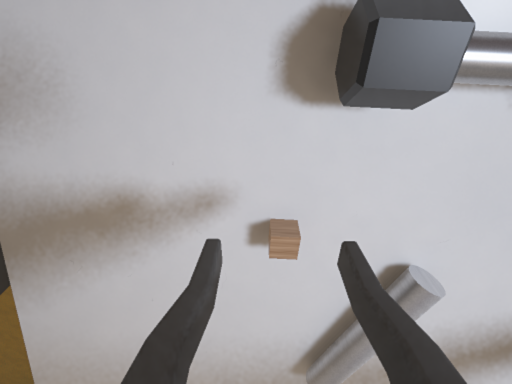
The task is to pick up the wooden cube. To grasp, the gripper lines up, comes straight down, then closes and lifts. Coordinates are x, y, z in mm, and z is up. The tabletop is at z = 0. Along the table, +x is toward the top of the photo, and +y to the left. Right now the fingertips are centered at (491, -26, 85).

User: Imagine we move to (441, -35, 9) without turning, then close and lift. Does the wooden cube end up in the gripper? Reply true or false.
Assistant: true

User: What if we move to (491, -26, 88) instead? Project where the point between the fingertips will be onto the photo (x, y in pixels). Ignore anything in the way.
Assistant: (280, 257)

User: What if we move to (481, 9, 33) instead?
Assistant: (222, 208)

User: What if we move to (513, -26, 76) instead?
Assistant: (281, 203)
